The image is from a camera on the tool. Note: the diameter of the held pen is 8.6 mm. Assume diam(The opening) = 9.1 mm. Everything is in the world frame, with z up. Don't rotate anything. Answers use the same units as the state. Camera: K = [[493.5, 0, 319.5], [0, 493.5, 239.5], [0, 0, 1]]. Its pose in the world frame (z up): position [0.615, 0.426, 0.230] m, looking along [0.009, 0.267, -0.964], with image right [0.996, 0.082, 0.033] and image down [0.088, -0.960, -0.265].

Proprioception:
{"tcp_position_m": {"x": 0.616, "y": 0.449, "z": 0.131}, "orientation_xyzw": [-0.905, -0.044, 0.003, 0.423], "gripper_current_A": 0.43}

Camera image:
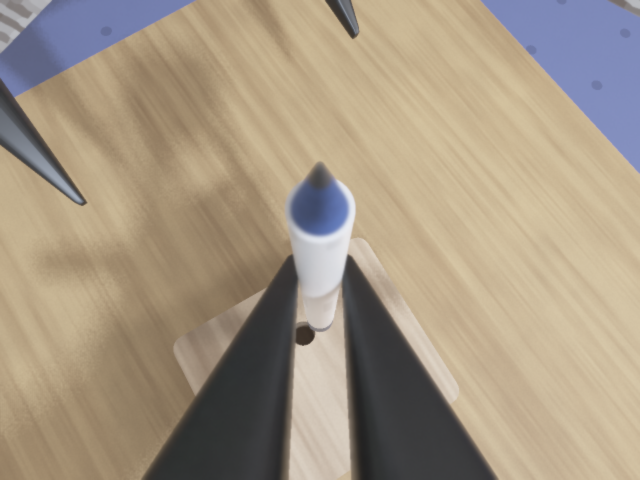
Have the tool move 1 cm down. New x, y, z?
{"x": 0.616, "y": 0.449, "z": 0.121}
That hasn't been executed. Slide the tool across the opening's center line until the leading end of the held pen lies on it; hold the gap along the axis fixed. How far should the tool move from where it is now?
{"x": -0.005, "y": -0.003, "z": 0.000}
